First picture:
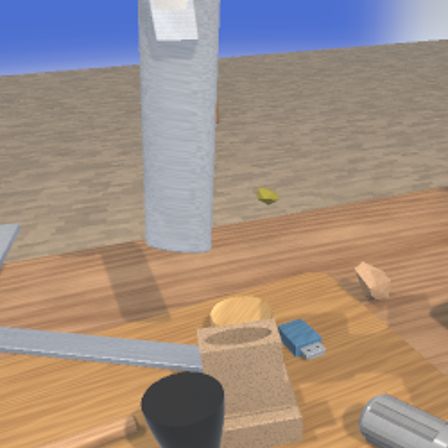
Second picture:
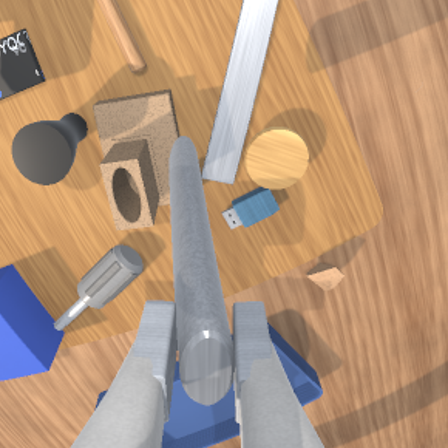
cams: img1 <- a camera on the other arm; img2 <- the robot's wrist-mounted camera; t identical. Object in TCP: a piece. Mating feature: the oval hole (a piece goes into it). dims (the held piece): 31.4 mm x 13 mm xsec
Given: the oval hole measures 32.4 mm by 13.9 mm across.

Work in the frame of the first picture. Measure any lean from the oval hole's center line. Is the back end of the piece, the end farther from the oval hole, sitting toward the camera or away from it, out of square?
Away from it
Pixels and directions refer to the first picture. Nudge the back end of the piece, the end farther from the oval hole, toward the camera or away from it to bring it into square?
Toward the camera
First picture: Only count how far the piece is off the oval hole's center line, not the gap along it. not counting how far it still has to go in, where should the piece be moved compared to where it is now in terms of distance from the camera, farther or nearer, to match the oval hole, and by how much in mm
nearer, 35.6 mm
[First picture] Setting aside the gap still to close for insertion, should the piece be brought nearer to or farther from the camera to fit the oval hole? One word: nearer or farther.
nearer
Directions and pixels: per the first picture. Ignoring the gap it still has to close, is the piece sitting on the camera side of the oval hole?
No
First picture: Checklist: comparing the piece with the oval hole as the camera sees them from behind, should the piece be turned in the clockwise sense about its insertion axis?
No
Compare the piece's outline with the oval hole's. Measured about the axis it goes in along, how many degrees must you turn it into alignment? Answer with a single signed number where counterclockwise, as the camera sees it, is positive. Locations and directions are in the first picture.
+10.1 degrees
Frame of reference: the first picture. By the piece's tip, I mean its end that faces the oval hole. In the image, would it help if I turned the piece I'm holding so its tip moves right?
Yes
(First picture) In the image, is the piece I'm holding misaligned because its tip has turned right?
No
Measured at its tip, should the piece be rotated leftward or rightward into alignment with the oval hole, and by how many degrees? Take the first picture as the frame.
Rightward, 9.3°
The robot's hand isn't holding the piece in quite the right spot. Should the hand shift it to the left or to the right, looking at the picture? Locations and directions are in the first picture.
It should shift it to the right.
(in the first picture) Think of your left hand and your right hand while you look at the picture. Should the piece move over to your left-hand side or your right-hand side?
It should move over to the right-hand side.
